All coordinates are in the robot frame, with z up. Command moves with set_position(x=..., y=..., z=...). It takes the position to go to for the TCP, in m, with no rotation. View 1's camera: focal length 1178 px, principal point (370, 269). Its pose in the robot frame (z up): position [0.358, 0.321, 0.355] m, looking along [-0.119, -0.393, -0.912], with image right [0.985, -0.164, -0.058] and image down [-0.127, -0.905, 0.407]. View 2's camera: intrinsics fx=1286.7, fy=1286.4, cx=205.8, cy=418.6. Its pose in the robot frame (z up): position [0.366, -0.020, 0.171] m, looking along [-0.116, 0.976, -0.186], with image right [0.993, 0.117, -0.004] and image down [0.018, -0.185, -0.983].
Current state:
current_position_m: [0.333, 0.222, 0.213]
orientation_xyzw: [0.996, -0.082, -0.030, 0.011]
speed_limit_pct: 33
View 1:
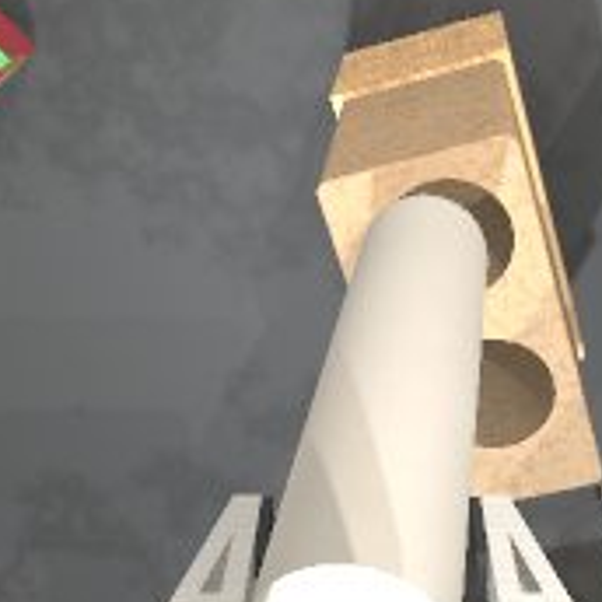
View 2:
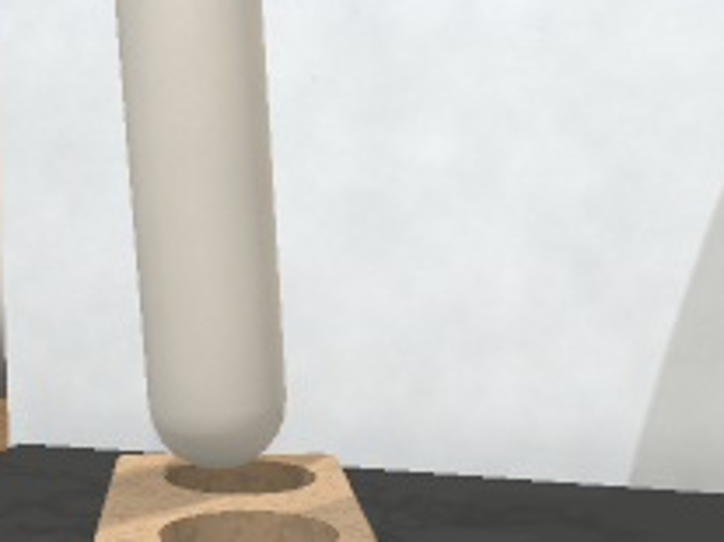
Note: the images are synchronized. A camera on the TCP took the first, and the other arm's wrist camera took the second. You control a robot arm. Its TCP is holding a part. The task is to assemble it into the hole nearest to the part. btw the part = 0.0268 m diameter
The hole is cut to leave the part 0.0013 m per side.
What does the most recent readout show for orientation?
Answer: [0.996, -0.082, -0.030, 0.011]

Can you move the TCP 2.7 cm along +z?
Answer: set_position(x=0.333, y=0.222, z=0.240)
